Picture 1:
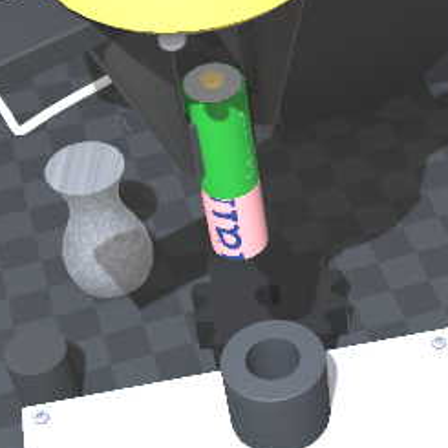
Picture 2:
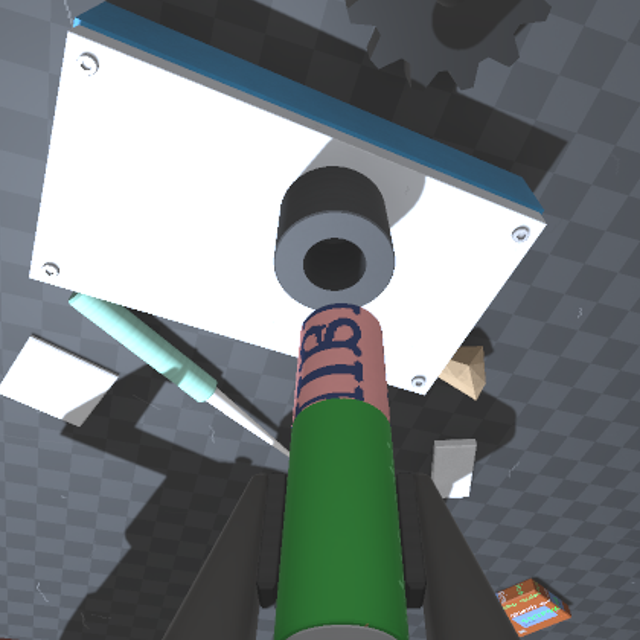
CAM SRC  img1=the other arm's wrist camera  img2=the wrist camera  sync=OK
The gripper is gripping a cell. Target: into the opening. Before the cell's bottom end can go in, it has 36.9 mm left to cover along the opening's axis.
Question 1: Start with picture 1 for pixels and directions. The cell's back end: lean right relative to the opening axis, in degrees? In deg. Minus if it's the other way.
-1
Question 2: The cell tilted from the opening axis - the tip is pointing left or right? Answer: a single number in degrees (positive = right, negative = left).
1
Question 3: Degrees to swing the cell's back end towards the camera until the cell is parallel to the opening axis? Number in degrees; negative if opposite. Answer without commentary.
-2
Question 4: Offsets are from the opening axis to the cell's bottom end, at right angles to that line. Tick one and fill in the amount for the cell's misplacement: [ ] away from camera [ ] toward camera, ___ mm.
Away from camera, 9 mm
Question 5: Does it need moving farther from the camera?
No.
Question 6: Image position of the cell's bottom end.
(240, 239)
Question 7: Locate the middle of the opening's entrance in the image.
(272, 358)
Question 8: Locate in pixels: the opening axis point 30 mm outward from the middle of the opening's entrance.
(262, 282)
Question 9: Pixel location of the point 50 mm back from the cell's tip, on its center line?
(212, 82)
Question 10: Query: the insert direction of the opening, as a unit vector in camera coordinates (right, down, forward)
[0.03, 0.60, 0.80]
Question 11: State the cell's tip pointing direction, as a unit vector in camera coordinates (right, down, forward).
[0.04, 0.58, 0.82]
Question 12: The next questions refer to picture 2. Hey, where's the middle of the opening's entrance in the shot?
(334, 265)
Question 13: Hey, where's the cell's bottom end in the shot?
(341, 333)
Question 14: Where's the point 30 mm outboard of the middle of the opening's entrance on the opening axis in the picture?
(337, 350)
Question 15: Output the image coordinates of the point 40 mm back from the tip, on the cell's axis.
(341, 559)
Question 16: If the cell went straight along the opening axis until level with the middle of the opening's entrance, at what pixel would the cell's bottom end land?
(336, 228)
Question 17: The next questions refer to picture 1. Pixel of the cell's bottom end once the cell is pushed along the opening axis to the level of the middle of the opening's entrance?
(254, 335)
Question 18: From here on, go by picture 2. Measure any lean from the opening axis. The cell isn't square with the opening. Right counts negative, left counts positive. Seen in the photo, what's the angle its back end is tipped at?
2°
